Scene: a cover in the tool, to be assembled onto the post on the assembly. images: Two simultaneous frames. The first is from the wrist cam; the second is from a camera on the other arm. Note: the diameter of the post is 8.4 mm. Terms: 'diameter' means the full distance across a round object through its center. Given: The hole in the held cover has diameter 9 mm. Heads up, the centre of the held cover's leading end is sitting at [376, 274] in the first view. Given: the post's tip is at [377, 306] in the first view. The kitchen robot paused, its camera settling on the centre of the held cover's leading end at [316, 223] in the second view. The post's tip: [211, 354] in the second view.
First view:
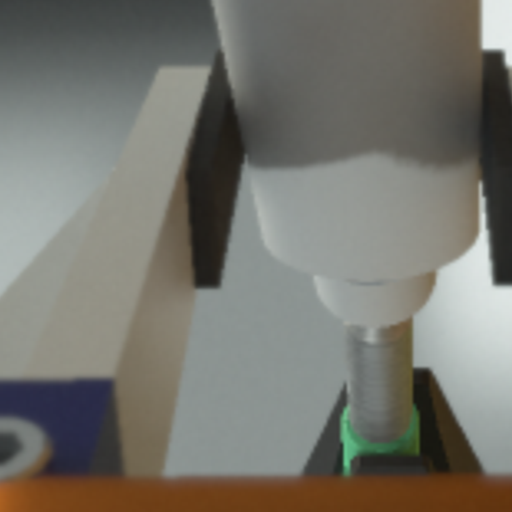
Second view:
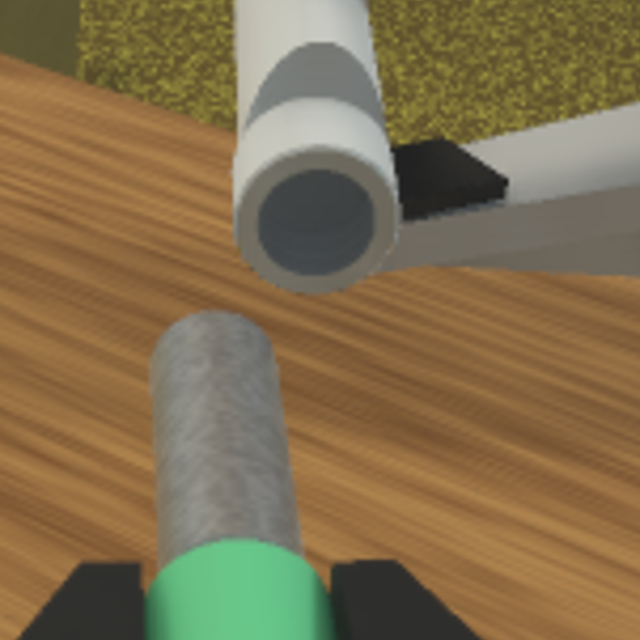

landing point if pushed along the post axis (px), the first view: [378, 372]
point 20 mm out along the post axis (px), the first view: [375, 208]
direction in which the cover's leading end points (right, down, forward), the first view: [0.03, 0.60, 0.80]
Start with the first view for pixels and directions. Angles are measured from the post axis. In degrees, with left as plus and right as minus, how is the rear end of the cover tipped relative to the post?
+2°
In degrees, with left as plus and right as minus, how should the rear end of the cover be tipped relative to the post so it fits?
-2°
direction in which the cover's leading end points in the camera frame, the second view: [-0.07, 0.61, -0.79]
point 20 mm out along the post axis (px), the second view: [200, 226]
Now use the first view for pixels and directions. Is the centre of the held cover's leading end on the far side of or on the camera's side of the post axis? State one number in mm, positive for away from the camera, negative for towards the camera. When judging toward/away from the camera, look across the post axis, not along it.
-8.9
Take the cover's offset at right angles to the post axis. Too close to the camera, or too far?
Too close.
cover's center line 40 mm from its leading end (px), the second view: [299, 23]
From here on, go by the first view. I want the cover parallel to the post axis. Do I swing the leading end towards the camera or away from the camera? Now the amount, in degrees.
towards, 3°
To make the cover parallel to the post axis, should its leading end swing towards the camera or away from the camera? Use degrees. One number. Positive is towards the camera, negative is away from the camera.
3
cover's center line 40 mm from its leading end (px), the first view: [351, 32]
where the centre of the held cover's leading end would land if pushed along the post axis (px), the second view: [343, 355]
